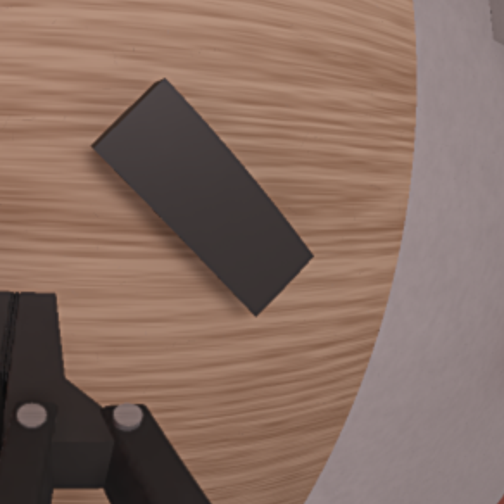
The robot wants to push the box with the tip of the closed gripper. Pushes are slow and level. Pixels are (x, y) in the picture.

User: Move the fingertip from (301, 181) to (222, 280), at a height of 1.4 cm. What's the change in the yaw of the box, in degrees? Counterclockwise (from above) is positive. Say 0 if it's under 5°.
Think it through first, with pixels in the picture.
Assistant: In the picture, it goes mostly down.
The center of mass is at (211, 204).
The push's line passes right of the center of mass.
Pushing down, right of the center of mass, turns it clockwise.
Answer: -42
